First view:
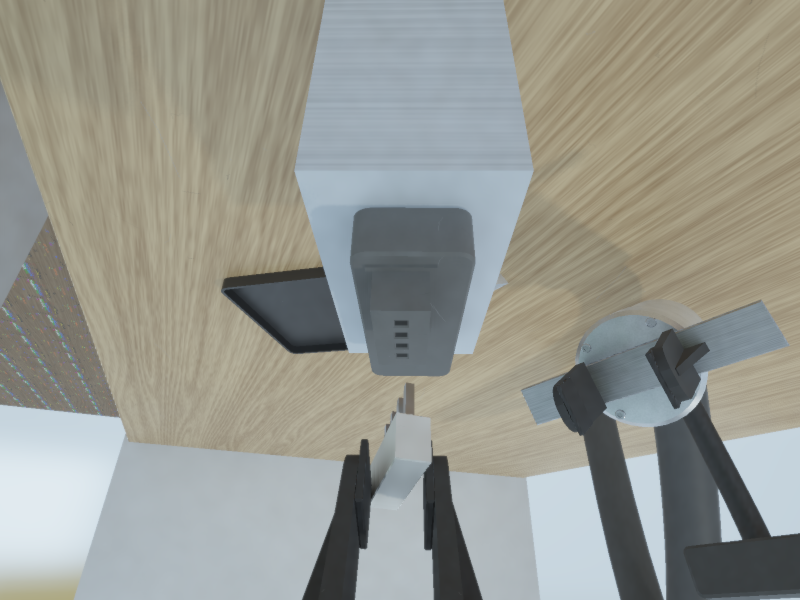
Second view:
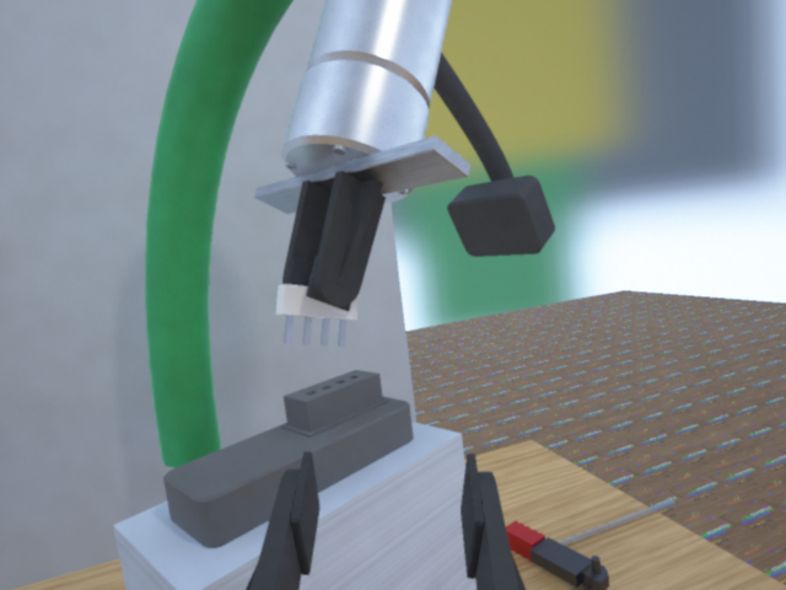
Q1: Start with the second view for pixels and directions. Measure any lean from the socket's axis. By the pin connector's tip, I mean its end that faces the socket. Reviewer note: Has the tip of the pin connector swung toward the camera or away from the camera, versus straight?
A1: The tip has swung 9° toward the camera.
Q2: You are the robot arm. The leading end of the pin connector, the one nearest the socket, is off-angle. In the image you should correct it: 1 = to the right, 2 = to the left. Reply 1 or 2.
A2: 1
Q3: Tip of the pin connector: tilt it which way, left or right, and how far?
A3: 12° to the right
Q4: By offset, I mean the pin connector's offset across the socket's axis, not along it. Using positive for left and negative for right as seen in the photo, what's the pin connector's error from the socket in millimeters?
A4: +5 mm
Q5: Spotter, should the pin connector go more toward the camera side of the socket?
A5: No
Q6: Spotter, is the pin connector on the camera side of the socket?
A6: Yes
